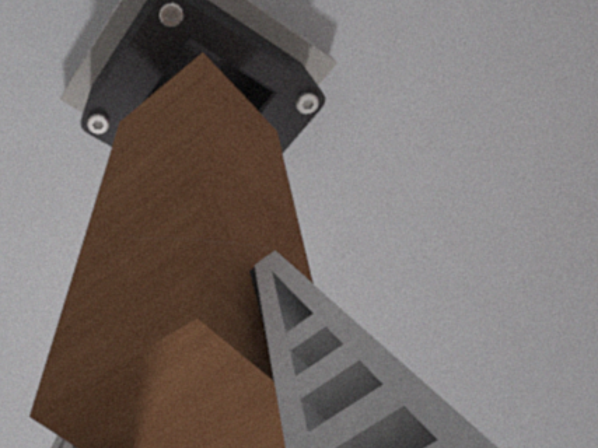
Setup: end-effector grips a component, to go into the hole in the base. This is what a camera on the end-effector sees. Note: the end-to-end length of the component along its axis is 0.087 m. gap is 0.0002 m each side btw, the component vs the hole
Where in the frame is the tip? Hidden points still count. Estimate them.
x=197, y=126
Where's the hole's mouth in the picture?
x=202, y=106
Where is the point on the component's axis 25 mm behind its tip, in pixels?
x=196, y=176
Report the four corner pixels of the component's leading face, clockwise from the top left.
x=119, y=122, x=202, y=52, x=277, y=131, x=193, y=190
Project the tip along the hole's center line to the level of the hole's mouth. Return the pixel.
x=194, y=101
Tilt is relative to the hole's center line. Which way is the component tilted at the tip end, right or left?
Right
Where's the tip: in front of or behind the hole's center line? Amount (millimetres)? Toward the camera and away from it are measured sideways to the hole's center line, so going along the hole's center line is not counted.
2.2 mm in front
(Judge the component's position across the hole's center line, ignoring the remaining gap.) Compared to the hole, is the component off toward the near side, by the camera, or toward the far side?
Toward the near side, 2.2 mm.
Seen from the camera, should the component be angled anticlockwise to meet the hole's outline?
Yes
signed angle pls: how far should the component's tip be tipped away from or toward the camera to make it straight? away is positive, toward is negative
+2°
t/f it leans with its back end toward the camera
false
